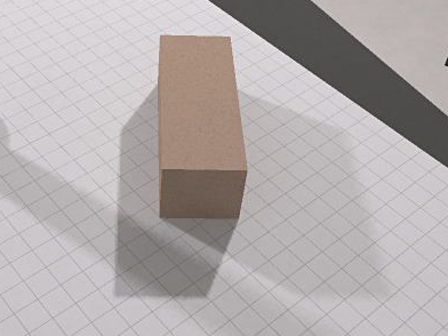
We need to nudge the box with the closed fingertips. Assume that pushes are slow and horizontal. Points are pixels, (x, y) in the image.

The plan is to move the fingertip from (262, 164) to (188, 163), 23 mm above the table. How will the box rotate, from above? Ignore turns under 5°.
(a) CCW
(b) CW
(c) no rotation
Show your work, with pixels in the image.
In the image, it goes mostly left.
The center of mass is at (197, 121). Projected to the push's height, it's at (196, 126).
The push's line passes below the center of mass.
Pushing left, below the center of mass, turns it clockwise.
Answer: b
